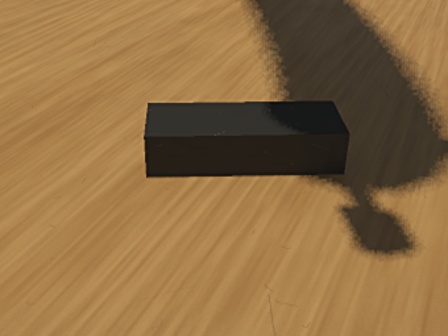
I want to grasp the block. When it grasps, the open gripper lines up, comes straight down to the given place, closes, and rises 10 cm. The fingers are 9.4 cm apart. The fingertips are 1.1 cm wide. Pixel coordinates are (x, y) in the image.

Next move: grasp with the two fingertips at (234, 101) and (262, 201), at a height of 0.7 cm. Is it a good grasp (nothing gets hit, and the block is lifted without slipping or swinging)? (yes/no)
yes
